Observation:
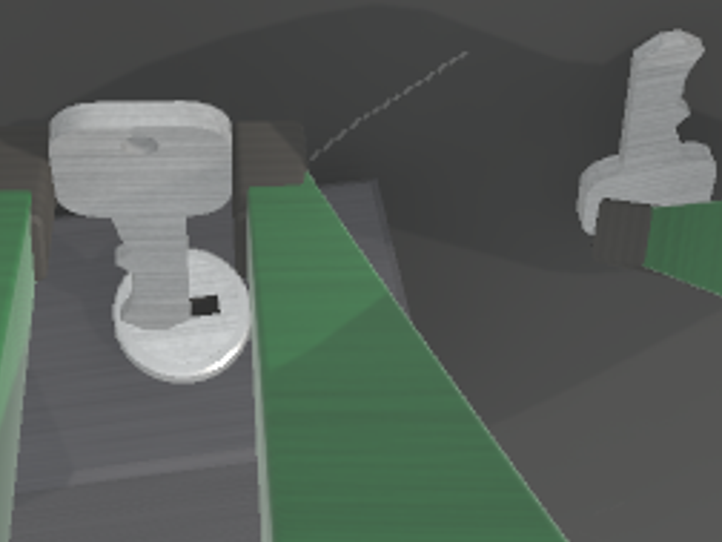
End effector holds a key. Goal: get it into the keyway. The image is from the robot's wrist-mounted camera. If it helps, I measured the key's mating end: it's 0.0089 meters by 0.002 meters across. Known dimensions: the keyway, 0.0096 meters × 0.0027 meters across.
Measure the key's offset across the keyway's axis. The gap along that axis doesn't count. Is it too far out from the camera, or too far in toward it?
Too far in toward the camera, 2.5 mm.
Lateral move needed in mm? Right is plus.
3.5 mm
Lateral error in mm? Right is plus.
-3.5 mm
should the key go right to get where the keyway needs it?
yes
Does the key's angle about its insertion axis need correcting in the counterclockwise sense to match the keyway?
Yes.
